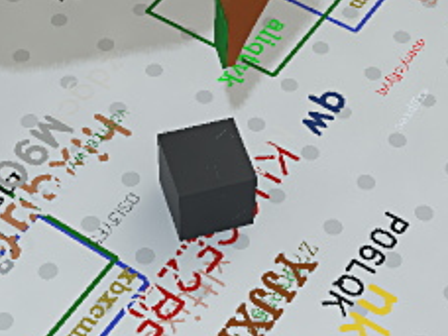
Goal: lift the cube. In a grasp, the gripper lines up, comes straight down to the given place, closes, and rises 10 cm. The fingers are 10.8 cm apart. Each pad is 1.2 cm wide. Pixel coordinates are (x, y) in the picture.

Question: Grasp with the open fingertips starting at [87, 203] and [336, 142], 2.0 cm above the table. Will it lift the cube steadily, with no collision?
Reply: Yes
